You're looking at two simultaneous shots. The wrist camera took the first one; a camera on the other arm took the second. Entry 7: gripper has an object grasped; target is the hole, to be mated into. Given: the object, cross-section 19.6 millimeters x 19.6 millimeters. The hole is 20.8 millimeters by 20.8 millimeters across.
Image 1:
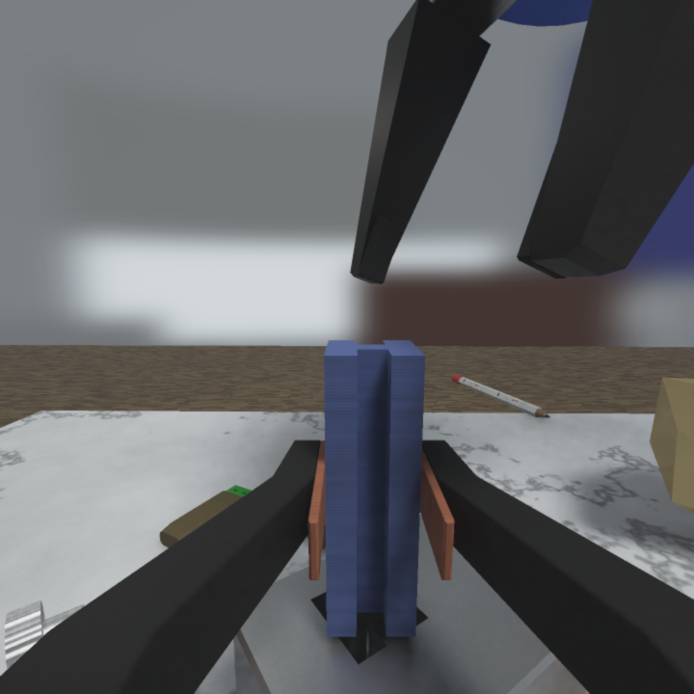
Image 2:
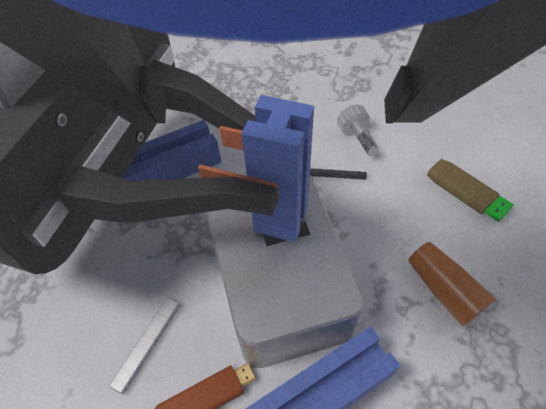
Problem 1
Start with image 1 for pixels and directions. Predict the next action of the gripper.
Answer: Roll the object 34 deg anticlockwise, as seen from its top. Then slide it straight in.
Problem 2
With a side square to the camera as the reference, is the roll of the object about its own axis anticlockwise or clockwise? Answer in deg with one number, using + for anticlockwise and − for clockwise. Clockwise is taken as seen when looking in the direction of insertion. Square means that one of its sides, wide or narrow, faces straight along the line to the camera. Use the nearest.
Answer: +4
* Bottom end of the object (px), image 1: (368, 601)
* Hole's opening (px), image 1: (367, 608)
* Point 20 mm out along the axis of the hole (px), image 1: (368, 534)
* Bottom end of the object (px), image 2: (281, 219)
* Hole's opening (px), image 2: (282, 221)
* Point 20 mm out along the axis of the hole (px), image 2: (281, 196)
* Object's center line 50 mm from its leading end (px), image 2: (279, 145)
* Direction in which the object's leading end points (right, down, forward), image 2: [0.02, 0.56, 0.83]
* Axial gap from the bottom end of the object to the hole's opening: 2.3 mm
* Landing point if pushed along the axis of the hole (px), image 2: (281, 222)
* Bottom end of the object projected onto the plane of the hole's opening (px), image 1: (368, 609)
